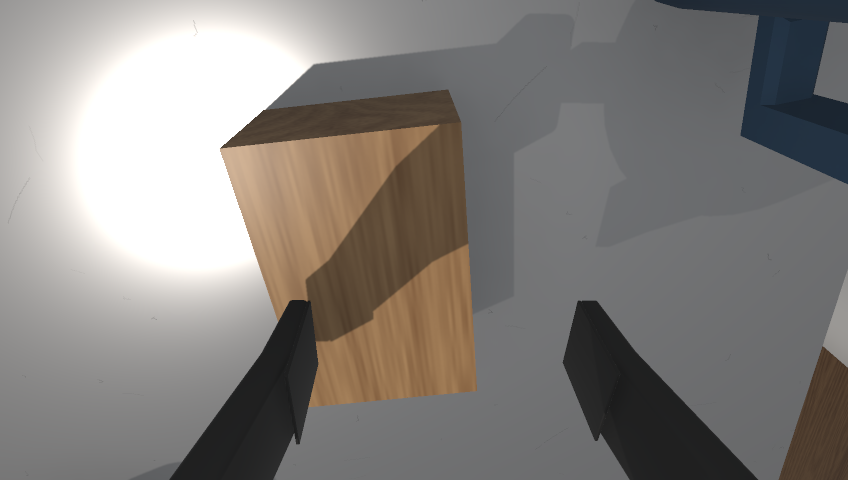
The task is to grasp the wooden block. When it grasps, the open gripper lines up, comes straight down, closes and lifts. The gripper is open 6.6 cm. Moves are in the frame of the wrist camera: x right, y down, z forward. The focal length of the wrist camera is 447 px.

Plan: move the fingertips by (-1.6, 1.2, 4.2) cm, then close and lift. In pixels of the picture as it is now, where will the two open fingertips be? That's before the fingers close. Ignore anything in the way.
(298, 341) and (485, 341)

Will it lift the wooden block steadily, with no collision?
Yes.

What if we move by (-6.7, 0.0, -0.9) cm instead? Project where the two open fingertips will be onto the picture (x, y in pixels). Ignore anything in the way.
(18, 341) and (302, 340)

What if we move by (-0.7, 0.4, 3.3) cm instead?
(318, 324) and (517, 324)

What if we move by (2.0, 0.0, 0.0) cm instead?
(392, 333) and (645, 332)

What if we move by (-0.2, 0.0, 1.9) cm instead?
(323, 320) and (542, 320)

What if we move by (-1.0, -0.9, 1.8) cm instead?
(297, 288) and (517, 289)
